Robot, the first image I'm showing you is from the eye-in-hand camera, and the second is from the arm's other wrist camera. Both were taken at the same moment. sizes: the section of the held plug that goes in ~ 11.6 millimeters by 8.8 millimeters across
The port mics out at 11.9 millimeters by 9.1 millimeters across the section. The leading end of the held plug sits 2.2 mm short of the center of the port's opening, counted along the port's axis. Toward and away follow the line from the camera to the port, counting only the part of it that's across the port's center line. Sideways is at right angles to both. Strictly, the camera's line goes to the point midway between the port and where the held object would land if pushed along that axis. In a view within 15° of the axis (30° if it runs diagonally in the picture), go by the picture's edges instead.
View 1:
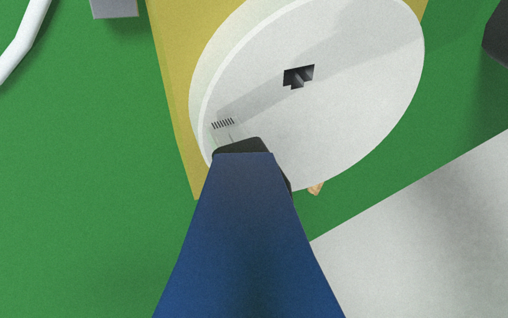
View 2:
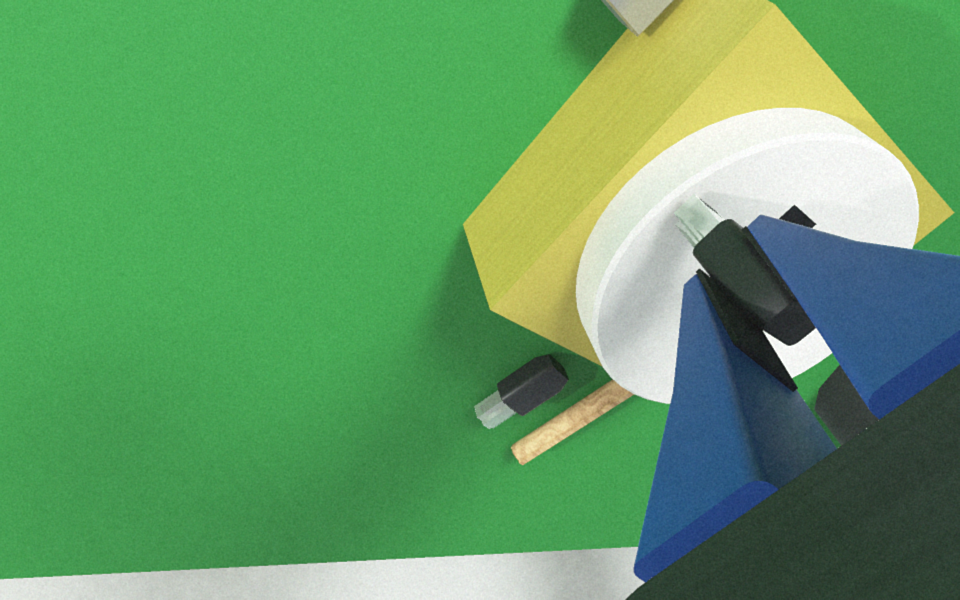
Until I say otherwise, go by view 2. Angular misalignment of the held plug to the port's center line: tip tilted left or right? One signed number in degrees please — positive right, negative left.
-1
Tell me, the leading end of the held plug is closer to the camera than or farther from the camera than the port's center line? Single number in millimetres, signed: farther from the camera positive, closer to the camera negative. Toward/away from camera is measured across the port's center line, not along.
-29.0
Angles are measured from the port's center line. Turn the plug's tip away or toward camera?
away
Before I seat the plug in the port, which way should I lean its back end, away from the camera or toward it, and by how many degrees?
Toward the camera, by 4 degrees.
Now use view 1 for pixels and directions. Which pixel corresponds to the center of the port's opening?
x=298, y=75
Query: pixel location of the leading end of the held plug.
x=221, y=126
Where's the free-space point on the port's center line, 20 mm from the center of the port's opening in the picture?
x=325, y=108
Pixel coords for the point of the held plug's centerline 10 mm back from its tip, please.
x=231, y=144
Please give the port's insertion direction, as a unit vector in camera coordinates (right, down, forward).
[-0.35, -0.69, 0.64]
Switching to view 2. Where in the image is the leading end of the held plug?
x=696, y=212
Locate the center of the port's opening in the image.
x=795, y=223
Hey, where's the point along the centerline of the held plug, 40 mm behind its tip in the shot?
x=787, y=317
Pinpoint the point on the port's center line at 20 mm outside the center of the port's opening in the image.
x=839, y=267
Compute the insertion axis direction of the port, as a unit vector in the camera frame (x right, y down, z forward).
[-0.19, -0.63, 0.75]
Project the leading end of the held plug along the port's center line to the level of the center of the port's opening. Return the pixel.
x=692, y=208
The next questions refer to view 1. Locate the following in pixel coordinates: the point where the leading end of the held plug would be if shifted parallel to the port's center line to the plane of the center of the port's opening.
x=219, y=122
